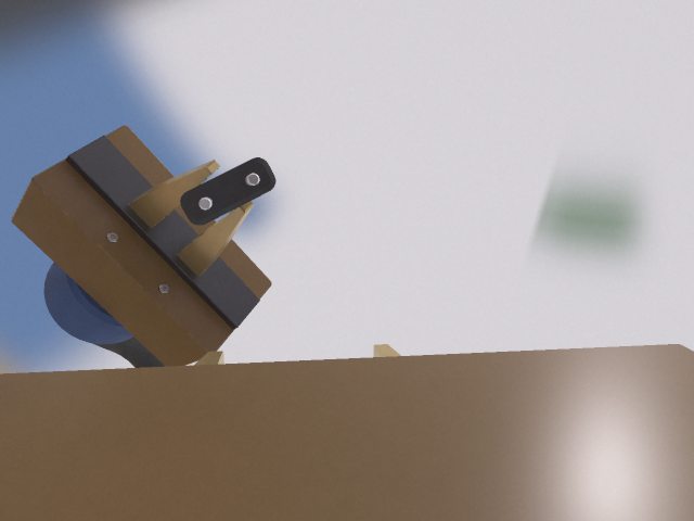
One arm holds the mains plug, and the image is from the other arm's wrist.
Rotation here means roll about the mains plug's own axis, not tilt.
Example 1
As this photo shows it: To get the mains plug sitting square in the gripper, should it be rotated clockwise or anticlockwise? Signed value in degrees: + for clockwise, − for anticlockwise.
-13
